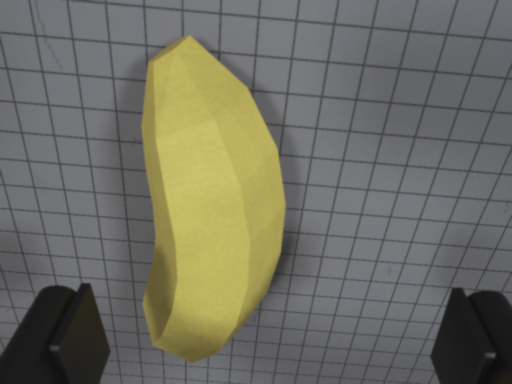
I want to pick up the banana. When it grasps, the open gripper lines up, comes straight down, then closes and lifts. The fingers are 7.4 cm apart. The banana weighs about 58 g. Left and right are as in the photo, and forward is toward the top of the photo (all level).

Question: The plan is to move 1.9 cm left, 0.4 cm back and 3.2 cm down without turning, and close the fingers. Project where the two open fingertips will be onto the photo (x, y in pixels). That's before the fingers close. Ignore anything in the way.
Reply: [75, 239] and [332, 241]

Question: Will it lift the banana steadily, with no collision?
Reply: Yes.

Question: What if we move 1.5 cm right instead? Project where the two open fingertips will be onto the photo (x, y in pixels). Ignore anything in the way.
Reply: [171, 319] and [511, 324]

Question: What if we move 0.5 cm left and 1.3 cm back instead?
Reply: [89, 354] and [403, 359]
